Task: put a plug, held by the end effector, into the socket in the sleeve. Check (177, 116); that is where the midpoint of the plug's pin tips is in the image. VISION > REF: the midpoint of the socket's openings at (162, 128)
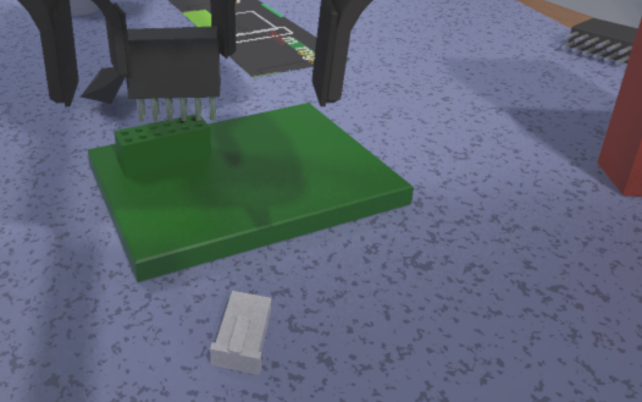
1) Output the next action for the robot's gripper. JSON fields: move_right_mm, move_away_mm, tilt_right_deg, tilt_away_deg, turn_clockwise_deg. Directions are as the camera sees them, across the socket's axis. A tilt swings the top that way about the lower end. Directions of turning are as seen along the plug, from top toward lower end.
{"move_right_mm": -5.7, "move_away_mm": -6.7, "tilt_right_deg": 1, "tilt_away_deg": 1, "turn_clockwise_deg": -24}
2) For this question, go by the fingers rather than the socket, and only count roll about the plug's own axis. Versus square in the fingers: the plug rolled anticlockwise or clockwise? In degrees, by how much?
24° clockwise
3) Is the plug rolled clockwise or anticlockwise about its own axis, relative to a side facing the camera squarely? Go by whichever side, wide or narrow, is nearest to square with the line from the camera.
clockwise
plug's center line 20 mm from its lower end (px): (173, 65)
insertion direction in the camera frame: [0.04, 0.89, 0.45]
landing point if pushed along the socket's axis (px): (177, 118)
